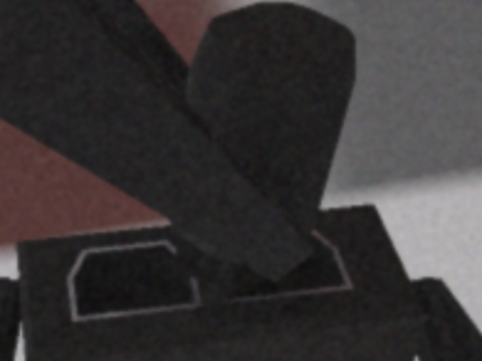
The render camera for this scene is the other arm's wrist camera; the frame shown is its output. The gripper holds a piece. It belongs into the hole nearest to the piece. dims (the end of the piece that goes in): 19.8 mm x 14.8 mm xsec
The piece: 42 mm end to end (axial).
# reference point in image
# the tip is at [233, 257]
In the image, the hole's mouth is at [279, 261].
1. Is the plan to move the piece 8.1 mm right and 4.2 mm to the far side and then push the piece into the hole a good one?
No. Tilt the piece's back end 7 deg left and 7 deg to the near side, pivoting on its tip. Roll it 36 deg clockwise, as seen from its back end. Then make that move, and slide it straight in.
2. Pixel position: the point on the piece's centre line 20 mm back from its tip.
[254, 159]
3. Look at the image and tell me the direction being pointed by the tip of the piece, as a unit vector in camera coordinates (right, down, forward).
[-0.14, 0.76, 0.63]
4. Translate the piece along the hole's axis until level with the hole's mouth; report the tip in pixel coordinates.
[232, 274]
